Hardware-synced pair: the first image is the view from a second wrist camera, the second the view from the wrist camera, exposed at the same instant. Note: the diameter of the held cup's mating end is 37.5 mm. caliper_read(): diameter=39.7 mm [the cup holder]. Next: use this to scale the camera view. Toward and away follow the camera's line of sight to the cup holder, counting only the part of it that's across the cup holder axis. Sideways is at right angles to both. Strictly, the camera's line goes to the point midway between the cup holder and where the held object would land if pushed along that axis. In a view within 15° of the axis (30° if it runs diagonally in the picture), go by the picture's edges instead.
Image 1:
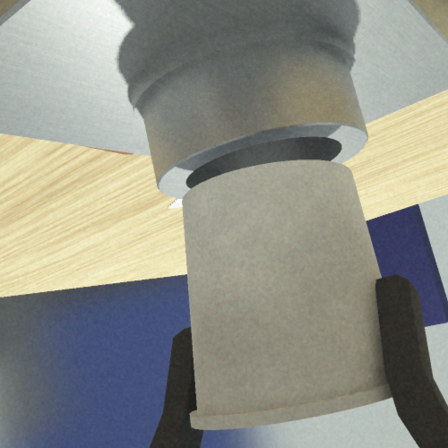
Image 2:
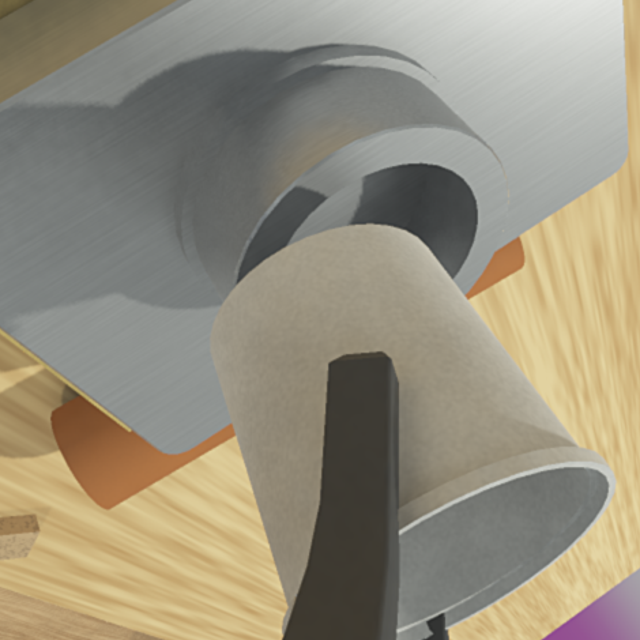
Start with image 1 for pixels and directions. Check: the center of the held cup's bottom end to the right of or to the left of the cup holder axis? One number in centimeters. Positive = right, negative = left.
-0.06

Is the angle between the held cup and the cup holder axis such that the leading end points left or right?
Right

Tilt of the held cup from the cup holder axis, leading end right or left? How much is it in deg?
3.7 degrees right

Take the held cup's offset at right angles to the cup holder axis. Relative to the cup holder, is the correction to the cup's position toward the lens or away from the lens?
Away from the lens

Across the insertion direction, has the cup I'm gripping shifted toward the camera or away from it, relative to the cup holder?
It has shifted toward the camera.

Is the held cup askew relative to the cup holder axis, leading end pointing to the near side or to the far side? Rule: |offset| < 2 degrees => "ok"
Far side

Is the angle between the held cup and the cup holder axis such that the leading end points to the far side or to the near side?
Far side
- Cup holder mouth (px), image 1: (265, 167)
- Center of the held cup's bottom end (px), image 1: (268, 191)
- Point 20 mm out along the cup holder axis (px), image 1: (284, 245)
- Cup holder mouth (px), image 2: (380, 261)
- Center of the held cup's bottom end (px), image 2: (328, 315)
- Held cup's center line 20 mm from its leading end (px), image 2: (380, 417)
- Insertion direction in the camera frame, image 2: [-0.48, -0.64, 0.60]
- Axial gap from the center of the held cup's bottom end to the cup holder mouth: 0.92 cm
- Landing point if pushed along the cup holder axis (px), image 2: (303, 278)
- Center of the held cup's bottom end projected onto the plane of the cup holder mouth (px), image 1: (258, 151)
